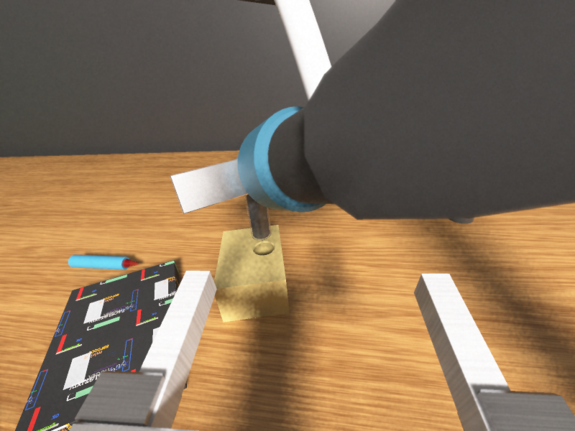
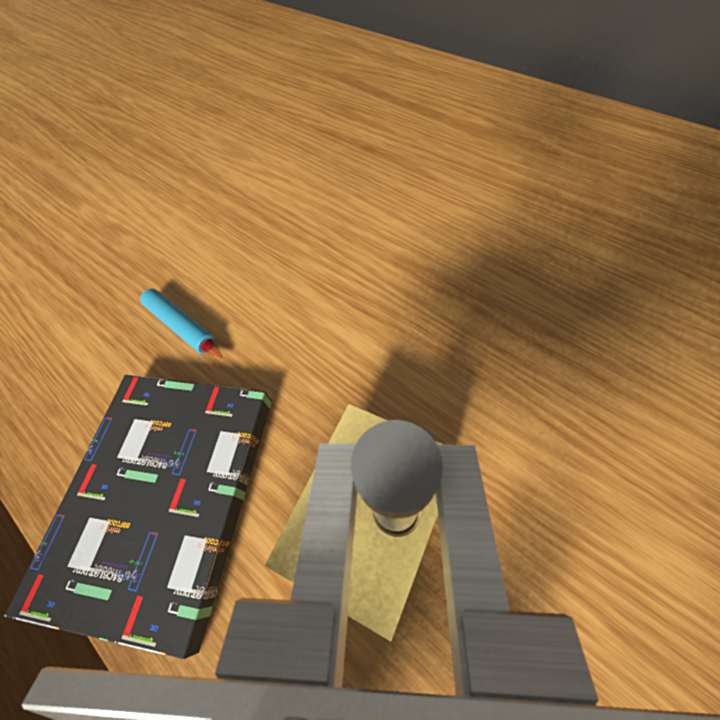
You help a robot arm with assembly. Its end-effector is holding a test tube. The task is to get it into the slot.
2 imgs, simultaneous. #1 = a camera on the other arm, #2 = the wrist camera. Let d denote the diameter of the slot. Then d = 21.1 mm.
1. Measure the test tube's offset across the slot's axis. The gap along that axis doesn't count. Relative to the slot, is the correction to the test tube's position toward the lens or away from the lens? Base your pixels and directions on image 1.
Away from the lens
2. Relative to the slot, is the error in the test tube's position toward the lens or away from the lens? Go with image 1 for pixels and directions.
Toward the lens
